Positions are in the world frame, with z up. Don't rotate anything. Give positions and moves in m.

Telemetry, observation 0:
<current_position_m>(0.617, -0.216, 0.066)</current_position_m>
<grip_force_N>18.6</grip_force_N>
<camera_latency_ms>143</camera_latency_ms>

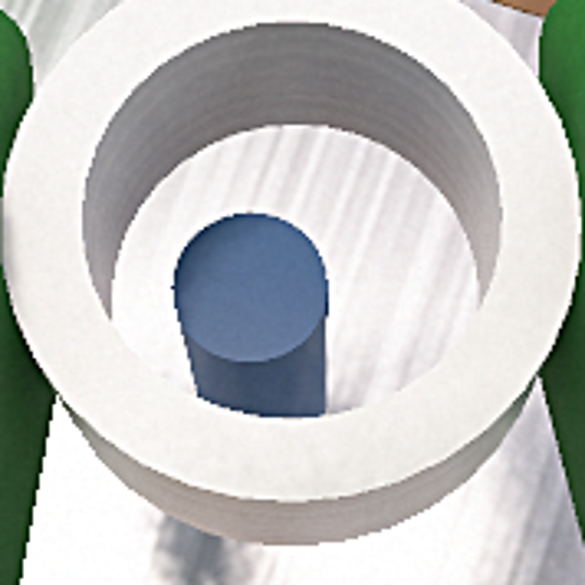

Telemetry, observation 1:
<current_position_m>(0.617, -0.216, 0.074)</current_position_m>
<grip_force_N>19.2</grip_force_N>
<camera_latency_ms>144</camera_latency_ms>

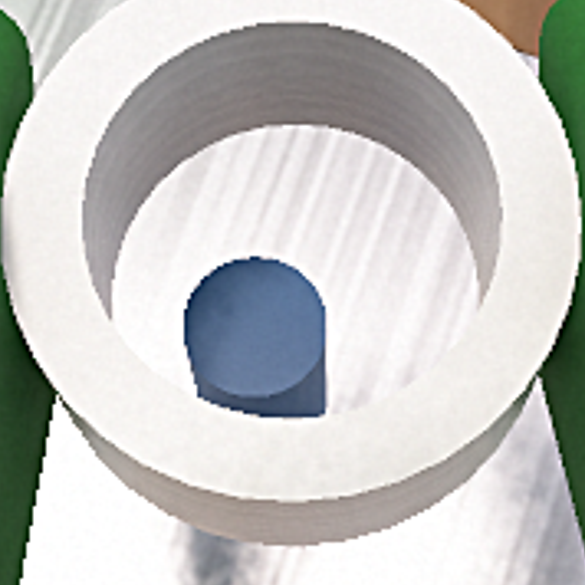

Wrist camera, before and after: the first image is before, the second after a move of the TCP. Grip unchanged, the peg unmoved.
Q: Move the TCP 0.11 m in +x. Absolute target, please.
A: (0.727, -0.216, 0.074)
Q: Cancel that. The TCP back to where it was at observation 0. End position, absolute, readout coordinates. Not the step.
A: (0.617, -0.216, 0.066)
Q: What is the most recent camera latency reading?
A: 144 ms
